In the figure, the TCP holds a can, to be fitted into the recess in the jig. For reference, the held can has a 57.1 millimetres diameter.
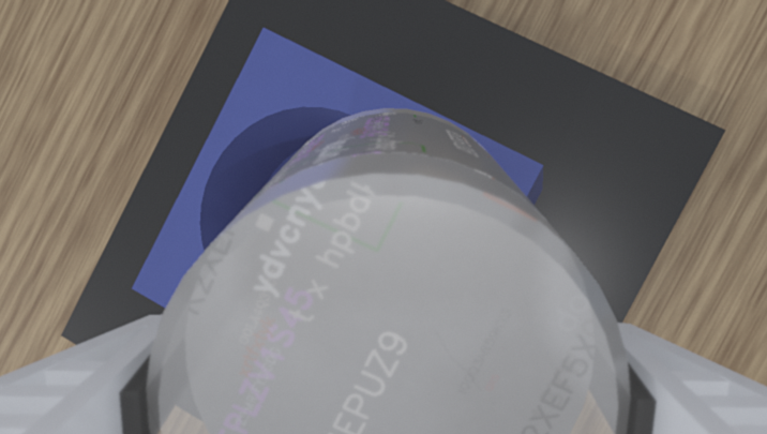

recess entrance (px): (305, 218)
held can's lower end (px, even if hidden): (393, 230)
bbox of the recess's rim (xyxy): [200, 107, 415, 330]
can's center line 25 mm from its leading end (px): (392, 259)
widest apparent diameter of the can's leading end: 225 px
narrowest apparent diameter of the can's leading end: 217 px
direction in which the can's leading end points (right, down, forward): [-0.02, -0.26, 0.96]
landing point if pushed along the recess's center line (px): (405, 234)
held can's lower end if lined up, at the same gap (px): (285, 212)
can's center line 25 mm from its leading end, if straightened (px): (369, 221)
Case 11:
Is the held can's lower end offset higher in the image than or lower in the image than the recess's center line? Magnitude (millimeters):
4.6 mm lower
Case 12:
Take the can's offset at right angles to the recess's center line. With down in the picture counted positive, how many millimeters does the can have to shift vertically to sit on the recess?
-4.6 mm
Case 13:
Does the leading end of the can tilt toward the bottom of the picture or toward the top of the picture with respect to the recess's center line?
up
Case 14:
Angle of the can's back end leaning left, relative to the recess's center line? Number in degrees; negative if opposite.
-10.3
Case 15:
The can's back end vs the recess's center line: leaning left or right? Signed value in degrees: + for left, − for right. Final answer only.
-10.3
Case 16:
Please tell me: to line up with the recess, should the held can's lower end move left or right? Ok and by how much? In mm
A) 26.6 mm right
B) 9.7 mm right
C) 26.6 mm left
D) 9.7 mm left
C
